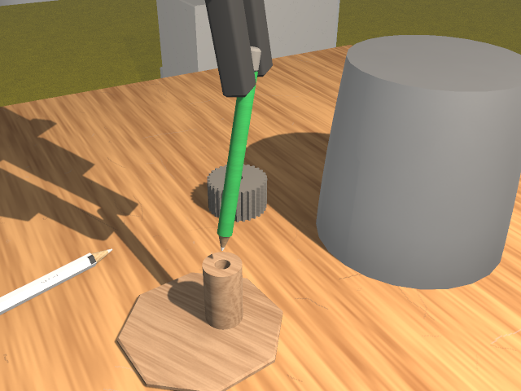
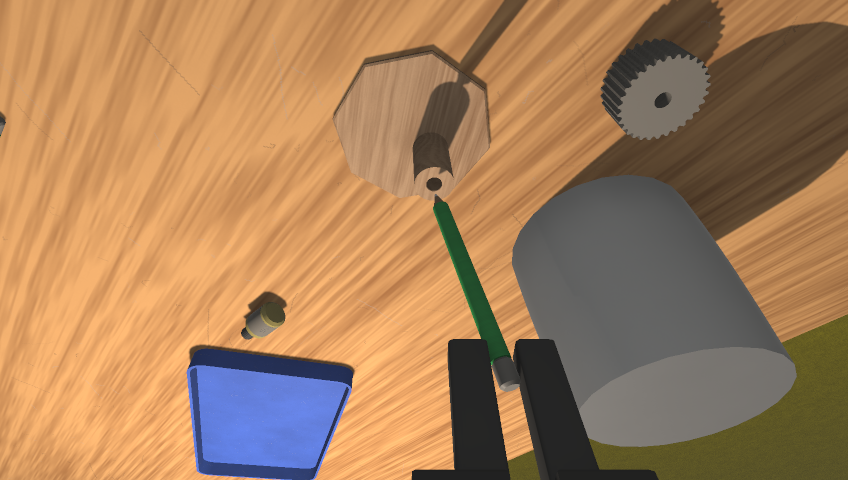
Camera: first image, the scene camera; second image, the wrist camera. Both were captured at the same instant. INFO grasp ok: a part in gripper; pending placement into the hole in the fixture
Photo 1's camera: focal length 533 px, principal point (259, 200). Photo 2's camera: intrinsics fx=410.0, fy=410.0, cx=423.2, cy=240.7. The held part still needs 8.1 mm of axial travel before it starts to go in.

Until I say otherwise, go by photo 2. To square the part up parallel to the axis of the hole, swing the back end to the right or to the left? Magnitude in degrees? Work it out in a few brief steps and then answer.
Leading end at (435, 194)
50 mm back along its center line: (467, 276)
If it were straight, that would be at (443, 271)
The difference has a component of 23.6 px to the right
At about 2.6 px/mm, that's 23.6 / 2.6 = 9.1 mm
Its back end leans asin(9.1 / 50) = 10° that way, so its leading end points to the left
Answer: 10 degrees left
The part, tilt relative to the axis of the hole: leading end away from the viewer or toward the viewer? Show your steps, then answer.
Leading end at (435, 194)
50 mm back along its center line: (467, 276)
If it were straight, that would be at (443, 271)
The difference has a component of 10.2 px away from the viewer
At about 1.77 px/mm, that's 10.2 / 1.77 = 5.8 mm
Its back end leans asin(5.8 / 50) = 7° that way, so its leading end points toward the viewer
Answer: toward
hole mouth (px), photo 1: (222, 264)
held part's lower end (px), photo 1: (222, 250)
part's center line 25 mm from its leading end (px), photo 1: (229, 203)
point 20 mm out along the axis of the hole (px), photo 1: (221, 230)
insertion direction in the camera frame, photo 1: [-0.01, 0.85, 0.53]
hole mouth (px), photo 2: (434, 184)
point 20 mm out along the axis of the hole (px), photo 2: (437, 209)
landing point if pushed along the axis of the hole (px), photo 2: (434, 184)
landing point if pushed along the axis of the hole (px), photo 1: (222, 264)
